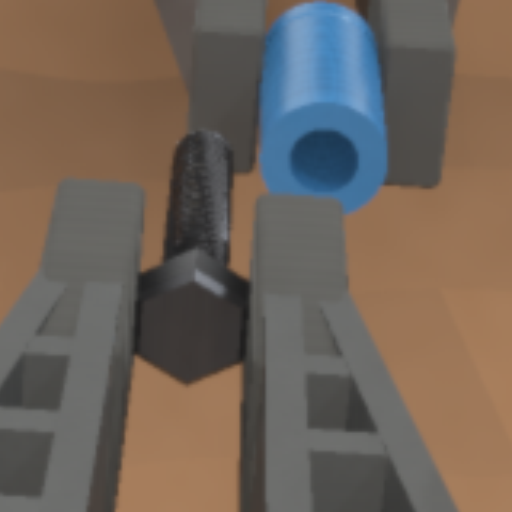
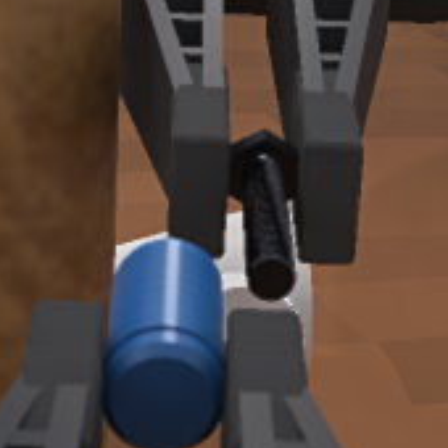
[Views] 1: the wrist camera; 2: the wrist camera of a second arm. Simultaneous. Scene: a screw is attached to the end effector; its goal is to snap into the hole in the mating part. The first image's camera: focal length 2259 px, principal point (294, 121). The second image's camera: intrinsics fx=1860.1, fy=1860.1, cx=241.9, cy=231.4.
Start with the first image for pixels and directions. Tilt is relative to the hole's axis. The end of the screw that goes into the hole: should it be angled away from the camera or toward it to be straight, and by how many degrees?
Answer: Toward the camera, 2°

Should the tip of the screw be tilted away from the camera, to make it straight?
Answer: No

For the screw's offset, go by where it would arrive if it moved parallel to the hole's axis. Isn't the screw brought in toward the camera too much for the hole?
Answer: Yes

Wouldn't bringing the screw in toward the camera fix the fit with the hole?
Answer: No

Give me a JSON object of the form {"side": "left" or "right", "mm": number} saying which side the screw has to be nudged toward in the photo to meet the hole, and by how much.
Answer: {"side": "right", "mm": 9.8}

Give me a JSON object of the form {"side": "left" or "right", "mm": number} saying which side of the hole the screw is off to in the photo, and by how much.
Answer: {"side": "left", "mm": 9.8}

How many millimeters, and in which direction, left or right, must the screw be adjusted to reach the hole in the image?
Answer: 9.8 mm, right
